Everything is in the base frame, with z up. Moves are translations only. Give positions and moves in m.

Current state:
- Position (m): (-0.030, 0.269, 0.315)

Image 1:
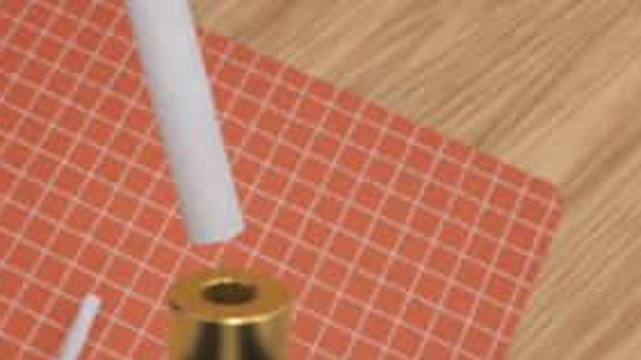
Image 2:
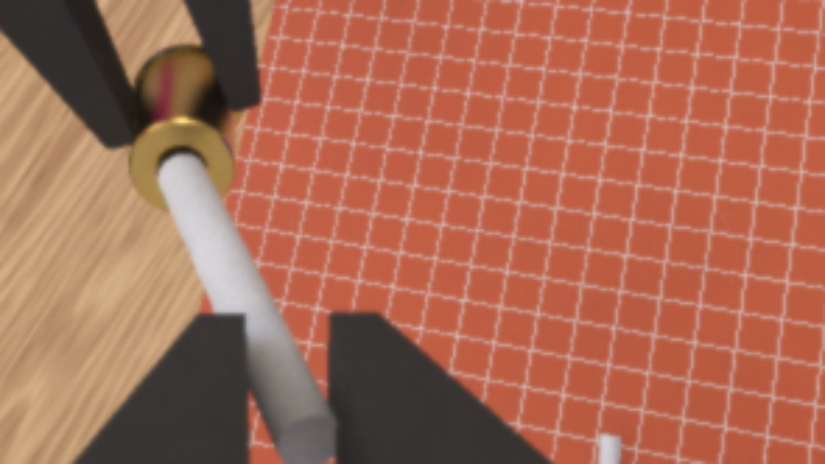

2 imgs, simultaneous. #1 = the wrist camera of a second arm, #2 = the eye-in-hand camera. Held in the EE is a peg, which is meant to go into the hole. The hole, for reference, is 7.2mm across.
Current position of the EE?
(-0.030, 0.269, 0.315)
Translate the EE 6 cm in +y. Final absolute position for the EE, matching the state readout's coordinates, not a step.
(-0.030, 0.329, 0.315)
